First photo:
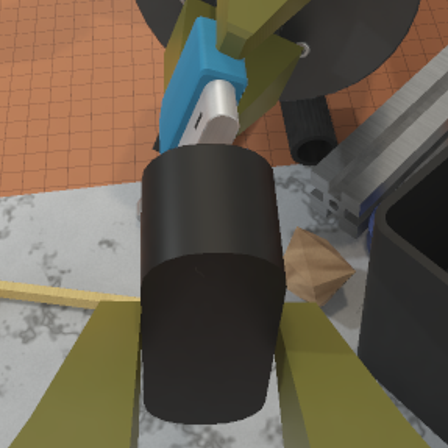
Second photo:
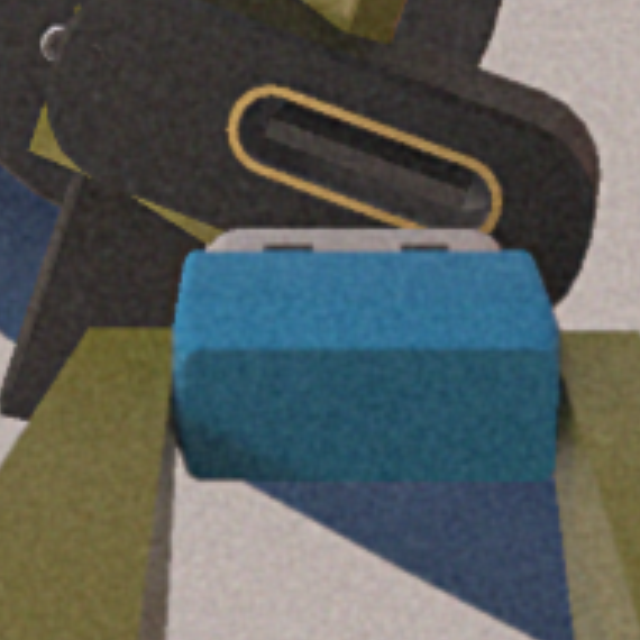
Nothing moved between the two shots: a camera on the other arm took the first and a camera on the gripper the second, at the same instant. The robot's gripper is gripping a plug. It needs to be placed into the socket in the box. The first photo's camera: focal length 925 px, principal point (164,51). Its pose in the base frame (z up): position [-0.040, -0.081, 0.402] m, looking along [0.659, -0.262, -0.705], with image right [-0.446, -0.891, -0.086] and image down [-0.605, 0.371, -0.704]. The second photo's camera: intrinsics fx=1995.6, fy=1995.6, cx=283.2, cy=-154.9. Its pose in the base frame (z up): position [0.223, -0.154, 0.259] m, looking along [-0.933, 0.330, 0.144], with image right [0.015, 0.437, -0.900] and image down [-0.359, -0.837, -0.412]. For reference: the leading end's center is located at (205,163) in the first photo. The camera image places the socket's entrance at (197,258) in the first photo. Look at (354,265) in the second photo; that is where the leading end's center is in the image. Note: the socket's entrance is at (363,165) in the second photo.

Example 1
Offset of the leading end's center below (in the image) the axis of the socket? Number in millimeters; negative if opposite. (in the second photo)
+3.6

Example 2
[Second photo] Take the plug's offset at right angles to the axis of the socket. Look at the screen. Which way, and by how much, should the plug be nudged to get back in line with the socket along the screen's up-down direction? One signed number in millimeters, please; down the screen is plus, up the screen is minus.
-3.6 mm

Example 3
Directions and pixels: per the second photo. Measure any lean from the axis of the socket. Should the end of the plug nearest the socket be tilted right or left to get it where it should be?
right

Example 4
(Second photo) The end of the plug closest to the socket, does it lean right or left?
It leans left.

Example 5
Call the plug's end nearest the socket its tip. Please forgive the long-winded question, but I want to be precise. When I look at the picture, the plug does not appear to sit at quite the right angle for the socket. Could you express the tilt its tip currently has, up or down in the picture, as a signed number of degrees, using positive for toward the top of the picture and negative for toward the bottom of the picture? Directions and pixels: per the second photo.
+3.3°

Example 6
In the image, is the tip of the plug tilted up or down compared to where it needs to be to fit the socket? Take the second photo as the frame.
up

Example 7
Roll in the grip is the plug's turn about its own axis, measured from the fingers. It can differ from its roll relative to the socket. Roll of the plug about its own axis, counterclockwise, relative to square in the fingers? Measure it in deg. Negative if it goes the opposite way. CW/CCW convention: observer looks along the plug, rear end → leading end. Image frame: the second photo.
0.0

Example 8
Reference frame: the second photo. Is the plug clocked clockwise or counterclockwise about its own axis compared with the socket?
counterclockwise

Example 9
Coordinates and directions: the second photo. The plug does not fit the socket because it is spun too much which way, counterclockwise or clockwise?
counterclockwise
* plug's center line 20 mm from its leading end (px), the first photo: (200,99)
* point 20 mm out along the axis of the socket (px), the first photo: (193,164)
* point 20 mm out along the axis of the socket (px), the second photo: (329,213)
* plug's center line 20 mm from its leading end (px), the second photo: (363,352)
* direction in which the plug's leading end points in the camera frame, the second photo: [0.00, -0.10, 1.00]
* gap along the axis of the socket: 22.9 mm
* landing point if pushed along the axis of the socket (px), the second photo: (390,204)
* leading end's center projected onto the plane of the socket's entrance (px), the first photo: (211,269)

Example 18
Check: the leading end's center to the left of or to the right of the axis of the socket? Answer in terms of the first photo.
right

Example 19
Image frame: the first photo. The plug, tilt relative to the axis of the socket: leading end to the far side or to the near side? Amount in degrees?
10.8 deg to the near side
